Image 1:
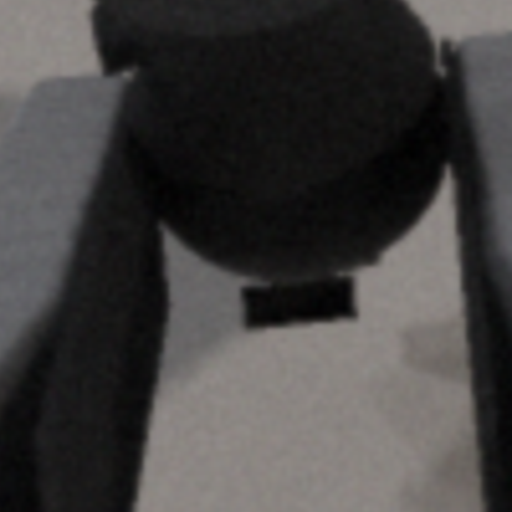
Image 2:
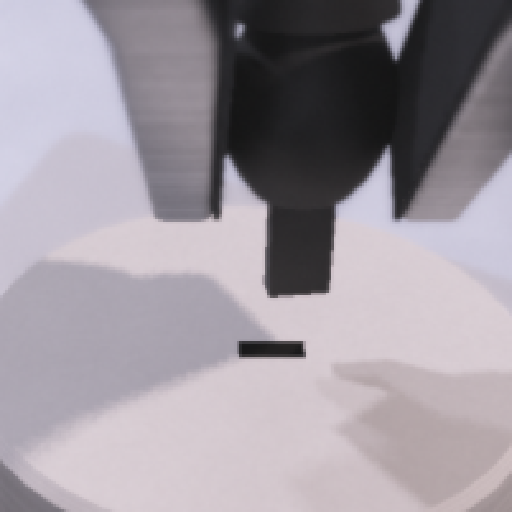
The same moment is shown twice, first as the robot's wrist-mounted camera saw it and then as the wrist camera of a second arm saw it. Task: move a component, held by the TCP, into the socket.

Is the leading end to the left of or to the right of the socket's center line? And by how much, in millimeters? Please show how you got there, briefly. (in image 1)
Leading end at x=326, y=259, socket at x=299, y=302
Gap along the axis ≈ 6.2 mm
Pushed straight in, it lands at x=334, y=298
Its miss has a component of 35.4 px right
Scale that way ≈ 20.06 px/mm
Offset = 35.4 / 20.06 = 1.8 mm
Answer: right, 1.8 mm
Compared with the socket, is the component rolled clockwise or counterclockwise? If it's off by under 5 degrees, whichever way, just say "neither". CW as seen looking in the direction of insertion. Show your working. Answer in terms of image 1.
Across its leading end, its midline runs from x=273, y=272 to x=378, y=246
Matched to the socket, that would run from x=273, y=265 to x=379, y=253
So it's rolled about 8° counterclockwise
Answer: counterclockwise
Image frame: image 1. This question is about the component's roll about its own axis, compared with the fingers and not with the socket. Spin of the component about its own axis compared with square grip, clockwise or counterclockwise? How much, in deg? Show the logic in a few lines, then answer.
Across its leading end, its midline runs from x=273, y=272 to x=378, y=246
Square in the fingers, that would run from x=273, y=265 to x=379, y=253
So it's rolled about 8° counterclockwise
Answer: counterclockwise, 8 degrees
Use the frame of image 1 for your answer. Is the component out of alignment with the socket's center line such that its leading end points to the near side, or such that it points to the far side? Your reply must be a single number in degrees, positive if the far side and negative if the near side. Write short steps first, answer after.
If it were straight, the component would be seen about 19° from end-on
It's seen about 18° from end-on
Its back end leans 19 - 18 = 1° to the near side, so its leading end points to the far side
Answer: +1
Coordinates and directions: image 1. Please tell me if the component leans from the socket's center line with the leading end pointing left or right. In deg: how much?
0 degrees
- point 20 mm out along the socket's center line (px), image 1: x=265, y=164
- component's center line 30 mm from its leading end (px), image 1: x=271, y=29
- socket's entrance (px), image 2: x=271, y=349
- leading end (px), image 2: x=296, y=290
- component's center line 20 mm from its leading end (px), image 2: x=310, y=65
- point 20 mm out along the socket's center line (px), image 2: x=283, y=139
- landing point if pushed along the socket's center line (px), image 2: x=292, y=349
